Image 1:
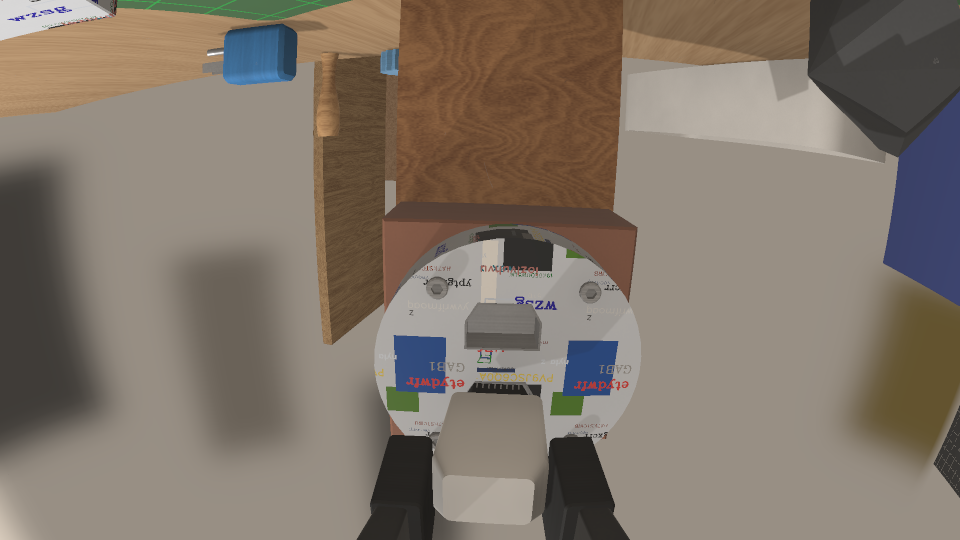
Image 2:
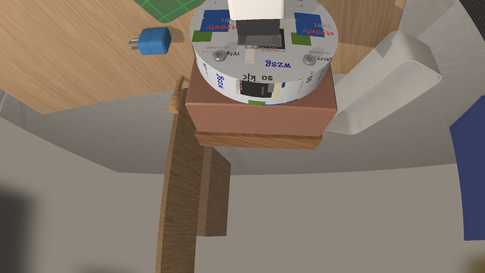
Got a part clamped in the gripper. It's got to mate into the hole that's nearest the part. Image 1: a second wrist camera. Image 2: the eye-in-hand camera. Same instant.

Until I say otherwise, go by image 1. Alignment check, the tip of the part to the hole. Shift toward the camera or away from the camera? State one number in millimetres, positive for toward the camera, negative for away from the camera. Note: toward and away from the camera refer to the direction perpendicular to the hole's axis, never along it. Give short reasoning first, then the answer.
Image 1: tip at [497, 403], hole at [499, 402]
Image 2: tip at [258, 28], hole at [259, 35]
Let g be the gap along the axis, d the offset away from image 1's camera, and s the offset to the right in image 1
s ≈ -0.6 mm
In image 1 it looks 0.3 mm out along the axis: 0.53 g + 0.85 d = 0.3
In image 2 it looks 4.4 mm out along the axis: 0.71 g - 0.7 d + 0.09 s = 4.4
Solving: g = 4.1 mm, d = -2.2 mm
=> -2.2
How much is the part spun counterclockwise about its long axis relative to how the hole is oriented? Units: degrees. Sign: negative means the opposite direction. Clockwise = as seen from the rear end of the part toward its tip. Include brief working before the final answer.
Across its tip, its midline runs from [463, 401] to [531, 404]
Matched to the hole, that would run from [463, 400] to [531, 404]
So it's rolled about 1° counterclockwise
=> 1
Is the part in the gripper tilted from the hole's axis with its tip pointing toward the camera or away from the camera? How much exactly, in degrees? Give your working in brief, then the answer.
If it were straight, the part would be seen about 32° from end-on
It's seen about 26° from end-on
Its rear end leans 32 - 26 = 6° toward the camera, so its tip points away from the camera
=> Away, 6°
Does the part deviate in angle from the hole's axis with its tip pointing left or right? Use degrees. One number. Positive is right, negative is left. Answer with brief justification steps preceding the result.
Tip at [497, 403]
50 mm back along its center line: [488, 491]
If it were straight, that would be at [503, 508]
The difference has a component of 13.6 px left
At about 4.16 px/mm, that's 13.6 / 4.16 = 3.3 mm
Its rear end leans asin(3.3 / 50) = 4° that way, so its tip points right
=> 4
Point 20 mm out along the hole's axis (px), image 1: [501, 436]
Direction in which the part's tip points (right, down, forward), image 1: [0.07, -0.17, 0.98]
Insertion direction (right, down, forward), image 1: [0.00, -0.28, 0.96]
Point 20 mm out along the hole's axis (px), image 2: [261, 8]
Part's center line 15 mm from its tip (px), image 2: [257, 5]
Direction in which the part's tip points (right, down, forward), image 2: [0.09, 0.47, 0.88]
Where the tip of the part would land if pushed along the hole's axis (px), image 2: [258, 33]
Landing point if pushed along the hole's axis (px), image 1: [497, 396]
